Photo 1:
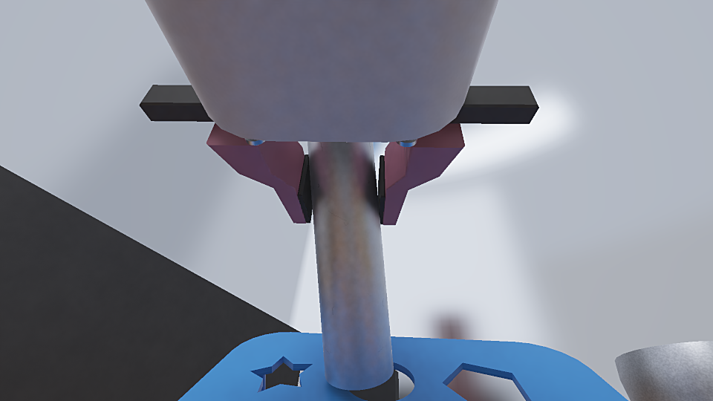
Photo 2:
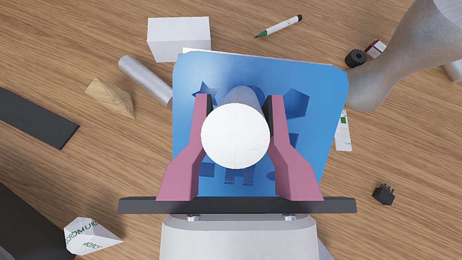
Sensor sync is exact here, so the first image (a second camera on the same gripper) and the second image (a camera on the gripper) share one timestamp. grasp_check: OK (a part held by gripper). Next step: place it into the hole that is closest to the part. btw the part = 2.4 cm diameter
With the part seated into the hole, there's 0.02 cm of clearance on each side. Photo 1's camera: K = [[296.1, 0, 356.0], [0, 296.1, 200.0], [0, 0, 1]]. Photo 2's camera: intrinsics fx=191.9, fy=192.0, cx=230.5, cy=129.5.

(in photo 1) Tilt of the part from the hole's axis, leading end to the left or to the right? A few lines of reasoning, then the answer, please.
Leading end at [359, 370]
50 mm back along its center line: [347, 227]
If it were straight, that would be at [357, 227]
The difference has a component of 10.5 px to the left
At about 2.81 px/mm, that's 10.5 / 2.81 = 3.7 mm
Its tail end leans asin(3.7 / 50) = 4° that way, so its leading end points to the right
=> right
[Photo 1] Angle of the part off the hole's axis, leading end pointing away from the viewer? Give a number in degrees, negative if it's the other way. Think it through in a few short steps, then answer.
If it were straight, the part would be seen about 60° from end-on
It's seen about 64° from end-on
Its tail end leans 64 - 60 = 4° away from the viewer, so its leading end points toward the viewer
=> -4
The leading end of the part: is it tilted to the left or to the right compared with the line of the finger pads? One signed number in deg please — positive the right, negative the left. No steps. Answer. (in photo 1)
6
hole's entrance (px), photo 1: [379, 378]
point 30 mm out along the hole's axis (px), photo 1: [378, 292]
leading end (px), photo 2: [241, 101]
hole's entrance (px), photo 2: [250, 100]
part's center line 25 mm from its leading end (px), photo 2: [240, 106]
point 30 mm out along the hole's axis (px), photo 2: [254, 109]
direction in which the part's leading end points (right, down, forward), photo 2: [0.08, -0.29, 0.96]
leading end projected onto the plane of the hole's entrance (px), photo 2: [241, 100]
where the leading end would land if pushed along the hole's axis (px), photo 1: [359, 378]
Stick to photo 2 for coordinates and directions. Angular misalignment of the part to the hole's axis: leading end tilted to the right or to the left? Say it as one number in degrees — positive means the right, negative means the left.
4
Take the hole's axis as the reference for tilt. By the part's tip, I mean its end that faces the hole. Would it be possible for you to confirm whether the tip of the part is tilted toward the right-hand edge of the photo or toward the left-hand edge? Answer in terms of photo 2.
It is tilted toward the right-hand edge.
